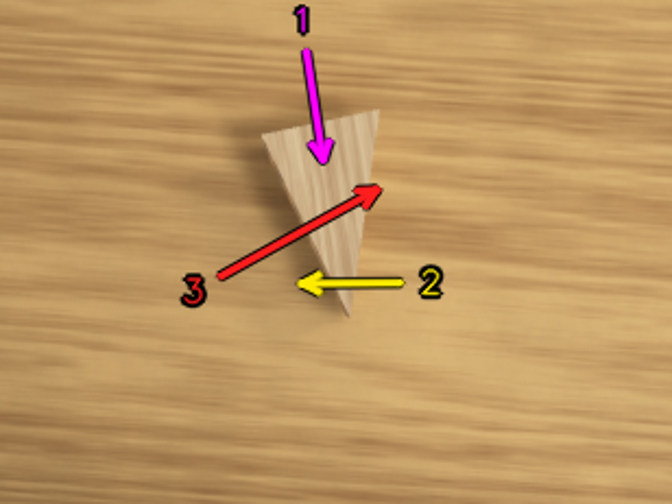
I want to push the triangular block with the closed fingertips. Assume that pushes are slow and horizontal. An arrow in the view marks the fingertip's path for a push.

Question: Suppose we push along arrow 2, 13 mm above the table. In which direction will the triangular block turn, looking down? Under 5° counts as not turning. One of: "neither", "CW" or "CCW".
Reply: CW
